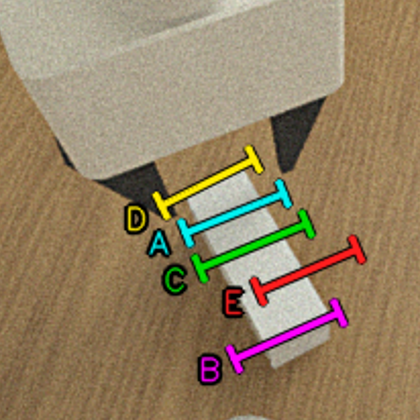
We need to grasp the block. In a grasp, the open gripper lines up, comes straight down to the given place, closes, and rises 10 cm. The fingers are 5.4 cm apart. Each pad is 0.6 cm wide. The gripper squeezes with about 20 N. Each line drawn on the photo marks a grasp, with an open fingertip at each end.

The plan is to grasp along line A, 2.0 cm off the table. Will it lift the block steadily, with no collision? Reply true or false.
true
